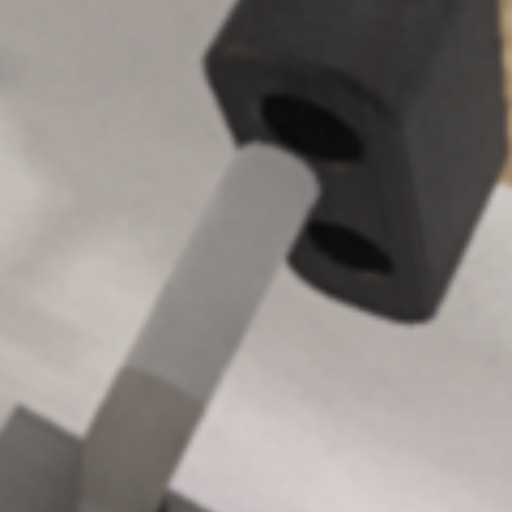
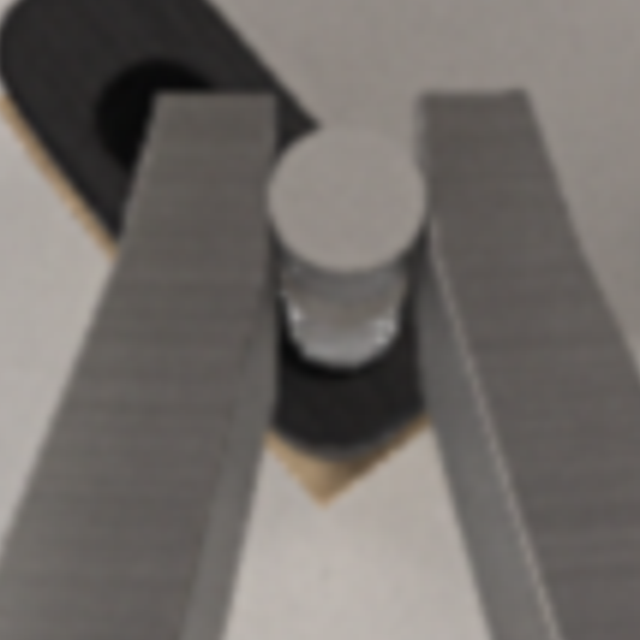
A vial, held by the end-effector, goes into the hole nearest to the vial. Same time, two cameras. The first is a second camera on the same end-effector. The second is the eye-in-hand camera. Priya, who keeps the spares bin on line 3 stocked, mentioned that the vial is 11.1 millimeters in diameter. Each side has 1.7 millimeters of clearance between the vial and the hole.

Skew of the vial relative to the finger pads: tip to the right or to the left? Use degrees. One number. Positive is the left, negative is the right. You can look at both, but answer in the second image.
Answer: 0
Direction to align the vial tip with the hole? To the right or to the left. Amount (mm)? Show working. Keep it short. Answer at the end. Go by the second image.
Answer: Tip at x=342, y=317, hole at x=329, y=318
Gap along the axis ≈ 7.0 mm
Pushed straight in, it lands at x=342, y=325
Its miss has a component of 13.1 px to the right
Scale that way ≈ 9.11 px/mm
Offset = 13.1 / 9.11 = 1.4 mm
Final answer: left, 1.4 mm
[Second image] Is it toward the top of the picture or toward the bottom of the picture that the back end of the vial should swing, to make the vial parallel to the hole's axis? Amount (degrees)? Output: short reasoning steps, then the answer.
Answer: Tip at x=342, y=317
50 mm back along its center line: x=346, y=231
If it were straight, that would be at x=350, y=232
The difference has a component of 1.3 px toward the top of the picture
At about 11.94 px/mm, that's 1.3 / 11.94 = 0.1 mm
Its back end leans asin(0.1 / 50) = 0° that way
Final answer: 0°
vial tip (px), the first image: x=279, y=168
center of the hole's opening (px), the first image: x=309, y=132
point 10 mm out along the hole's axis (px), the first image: x=275, y=195
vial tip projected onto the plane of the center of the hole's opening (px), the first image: x=303, y=123
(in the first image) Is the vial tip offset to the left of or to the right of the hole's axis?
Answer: left
